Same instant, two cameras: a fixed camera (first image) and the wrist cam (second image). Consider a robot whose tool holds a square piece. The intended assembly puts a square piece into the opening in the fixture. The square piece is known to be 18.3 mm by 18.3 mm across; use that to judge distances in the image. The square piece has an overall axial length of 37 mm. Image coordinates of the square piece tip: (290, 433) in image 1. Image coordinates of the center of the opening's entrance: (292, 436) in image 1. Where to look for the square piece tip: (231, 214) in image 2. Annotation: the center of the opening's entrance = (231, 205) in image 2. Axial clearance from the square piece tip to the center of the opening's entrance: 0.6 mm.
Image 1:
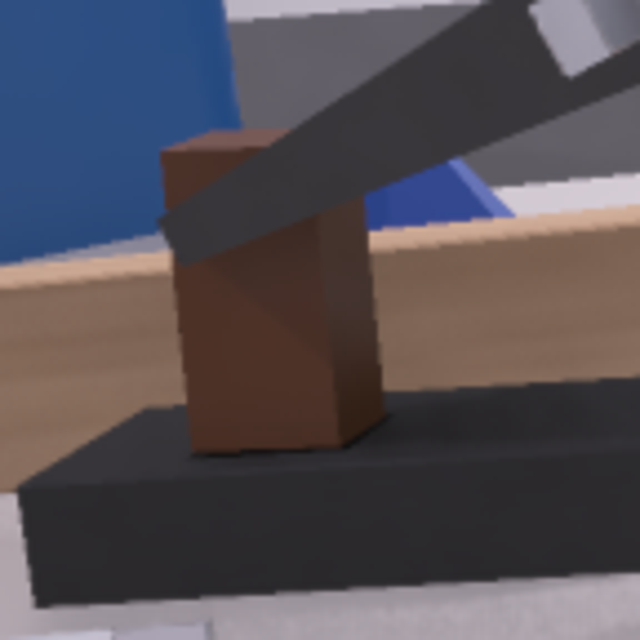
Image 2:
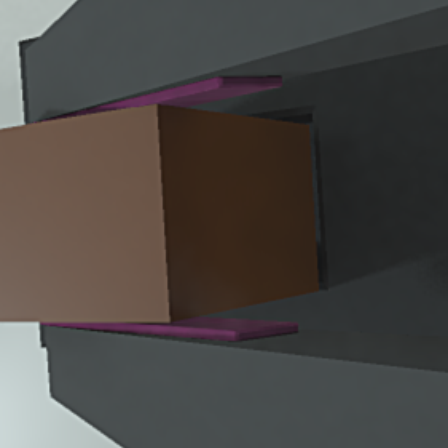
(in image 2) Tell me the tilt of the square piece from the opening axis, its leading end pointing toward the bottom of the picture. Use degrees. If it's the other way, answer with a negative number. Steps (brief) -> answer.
Leading end at (231, 214)
30 mm back along its center line: (103, 219)
If it were straight, that would be at (96, 226)
The difference has a component of 6.3 px toward the top of the picture
At about 10.57 px/mm, that's 6.3 / 10.57 = 0.6 mm
Its rear end leans asin(0.6 / 30) = 1° that way, so its leading end points toward the bottom of the picture
Answer: 1
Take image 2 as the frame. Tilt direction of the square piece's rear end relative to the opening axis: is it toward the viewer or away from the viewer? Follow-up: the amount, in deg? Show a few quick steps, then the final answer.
If it were straight, the square piece would be seen about 24° from end-on
It's seen about 22° from end-on
Its rear end leans 24 - 22 = 2° toward the viewer, so its leading end points away from the viewer
Answer: toward, 2 deg
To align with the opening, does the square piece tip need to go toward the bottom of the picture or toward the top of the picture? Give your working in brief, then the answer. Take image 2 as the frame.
Leading end at (231, 214), opening at (231, 205)
Gap along the axis ≈ 0.6 mm
Pushed straight in, it lands at (233, 214)
Its miss has a component of 9.3 px toward the bottom of the picture
Scale that way ≈ 8.59 px/mm
Offset = 9.3 / 8.59 = 1.1 mm
Answer: up
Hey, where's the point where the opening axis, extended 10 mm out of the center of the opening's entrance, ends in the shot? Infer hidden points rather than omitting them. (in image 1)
(281, 357)
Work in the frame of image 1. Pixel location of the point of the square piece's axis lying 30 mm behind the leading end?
(265, 192)
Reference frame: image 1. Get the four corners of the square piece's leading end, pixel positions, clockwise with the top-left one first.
(191, 451), (243, 420), (386, 415), (339, 446)
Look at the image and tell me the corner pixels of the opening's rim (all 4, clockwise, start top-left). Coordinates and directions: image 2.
(151, 135), (309, 112), (320, 283), (161, 287)
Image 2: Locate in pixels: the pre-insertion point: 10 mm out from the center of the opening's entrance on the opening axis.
(192, 208)
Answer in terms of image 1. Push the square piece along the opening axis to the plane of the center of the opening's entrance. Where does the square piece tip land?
(291, 438)
